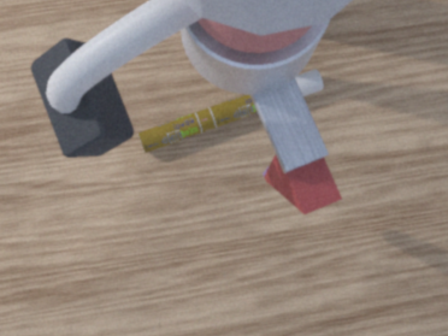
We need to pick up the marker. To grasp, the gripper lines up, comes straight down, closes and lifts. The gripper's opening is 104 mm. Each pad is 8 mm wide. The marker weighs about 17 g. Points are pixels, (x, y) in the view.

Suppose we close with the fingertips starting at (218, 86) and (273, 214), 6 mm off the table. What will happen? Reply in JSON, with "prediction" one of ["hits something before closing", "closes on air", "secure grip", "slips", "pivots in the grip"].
{"prediction": "secure grip"}
